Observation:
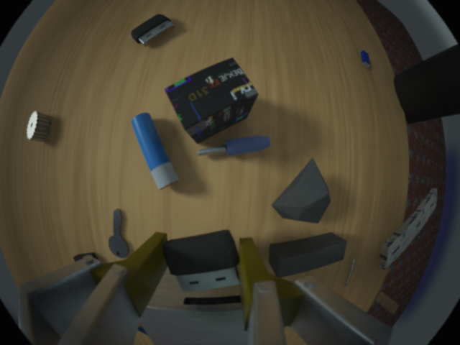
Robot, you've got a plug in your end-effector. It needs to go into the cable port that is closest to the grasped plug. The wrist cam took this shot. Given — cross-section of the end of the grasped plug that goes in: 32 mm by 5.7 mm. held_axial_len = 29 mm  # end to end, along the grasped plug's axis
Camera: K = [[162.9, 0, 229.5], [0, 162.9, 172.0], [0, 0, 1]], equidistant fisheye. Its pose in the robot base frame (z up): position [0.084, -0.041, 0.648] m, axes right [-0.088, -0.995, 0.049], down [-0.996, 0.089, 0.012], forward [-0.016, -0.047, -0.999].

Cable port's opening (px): [212, 300]
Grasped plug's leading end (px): [210, 286]
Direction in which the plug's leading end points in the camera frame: [0.24, 0.97, -0.08]
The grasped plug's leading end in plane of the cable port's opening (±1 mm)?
No
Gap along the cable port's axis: 9.3 mm
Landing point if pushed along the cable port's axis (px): [213, 298]
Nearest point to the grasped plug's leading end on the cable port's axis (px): [210, 289]
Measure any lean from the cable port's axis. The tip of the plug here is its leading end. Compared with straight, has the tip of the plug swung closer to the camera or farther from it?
closer
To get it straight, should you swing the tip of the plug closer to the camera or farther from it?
farther
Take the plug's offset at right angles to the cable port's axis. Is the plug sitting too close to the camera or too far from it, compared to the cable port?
Too far
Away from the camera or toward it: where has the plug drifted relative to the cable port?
Away from it
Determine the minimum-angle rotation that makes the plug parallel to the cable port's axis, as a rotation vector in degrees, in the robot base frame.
[0, -6, -8]
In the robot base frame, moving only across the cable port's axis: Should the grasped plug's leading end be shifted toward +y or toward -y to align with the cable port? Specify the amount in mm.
0.0 mm
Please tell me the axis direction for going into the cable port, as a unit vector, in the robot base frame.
[-1.00, 0.00, 0.00]
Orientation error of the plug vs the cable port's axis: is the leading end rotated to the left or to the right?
Right
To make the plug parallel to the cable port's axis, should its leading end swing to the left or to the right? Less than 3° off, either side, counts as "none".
Left
